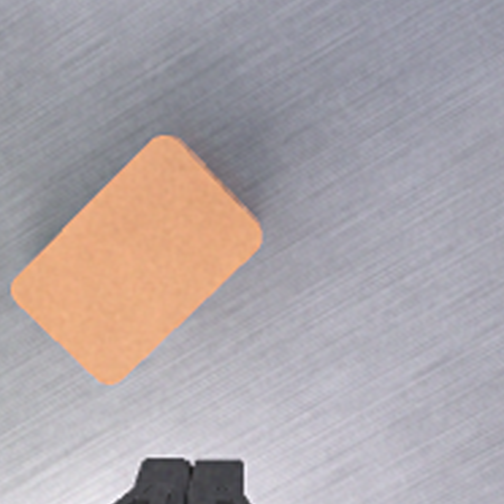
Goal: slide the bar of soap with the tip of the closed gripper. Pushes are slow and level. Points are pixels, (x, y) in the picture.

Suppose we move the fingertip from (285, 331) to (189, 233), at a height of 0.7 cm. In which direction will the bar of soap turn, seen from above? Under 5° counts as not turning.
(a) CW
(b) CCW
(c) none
b
